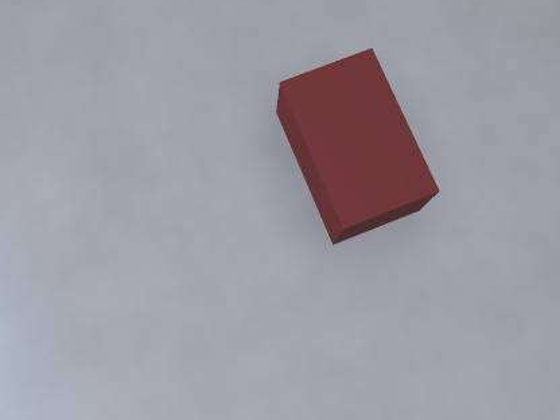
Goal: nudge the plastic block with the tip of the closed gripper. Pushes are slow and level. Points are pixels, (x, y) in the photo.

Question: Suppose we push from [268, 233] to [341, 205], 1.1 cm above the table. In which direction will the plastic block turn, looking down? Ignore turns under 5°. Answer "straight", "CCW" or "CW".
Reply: CCW
